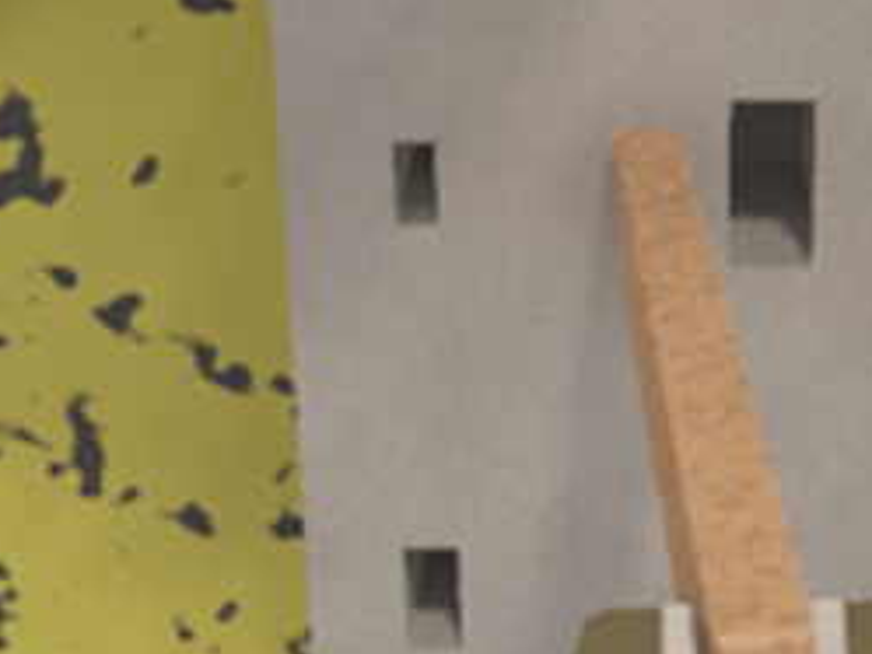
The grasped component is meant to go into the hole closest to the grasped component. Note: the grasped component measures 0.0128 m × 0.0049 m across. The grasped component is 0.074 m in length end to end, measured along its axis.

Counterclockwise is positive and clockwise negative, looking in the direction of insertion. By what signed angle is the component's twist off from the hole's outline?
+2.2°
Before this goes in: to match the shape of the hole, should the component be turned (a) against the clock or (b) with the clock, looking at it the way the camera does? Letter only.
b
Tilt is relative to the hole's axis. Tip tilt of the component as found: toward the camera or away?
As found, the tip is tilted 6.8° away from the camera.
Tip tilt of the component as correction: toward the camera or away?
As correction, the tip should be tilted 6.8° toward the camera.
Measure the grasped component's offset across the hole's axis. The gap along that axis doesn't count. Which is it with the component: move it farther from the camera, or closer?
Move it closer to the camera, 1 mm.
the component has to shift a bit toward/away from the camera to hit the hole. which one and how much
toward, 1 mm
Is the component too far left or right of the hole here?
left
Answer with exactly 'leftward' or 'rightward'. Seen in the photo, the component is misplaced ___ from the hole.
leftward
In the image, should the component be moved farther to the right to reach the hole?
Yes
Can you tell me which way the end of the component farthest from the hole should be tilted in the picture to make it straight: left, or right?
Left
